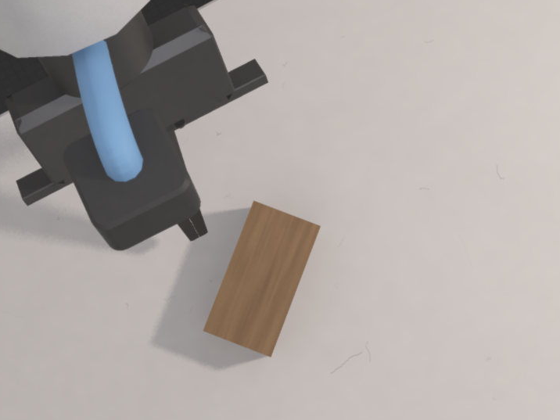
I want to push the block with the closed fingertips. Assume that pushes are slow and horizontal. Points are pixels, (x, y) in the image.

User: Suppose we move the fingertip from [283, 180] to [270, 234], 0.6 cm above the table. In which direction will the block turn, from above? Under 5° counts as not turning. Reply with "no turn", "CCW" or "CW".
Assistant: no turn

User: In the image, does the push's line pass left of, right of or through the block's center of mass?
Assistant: Through it

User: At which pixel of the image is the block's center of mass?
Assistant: [262, 279]

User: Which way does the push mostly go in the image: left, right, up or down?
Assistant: down
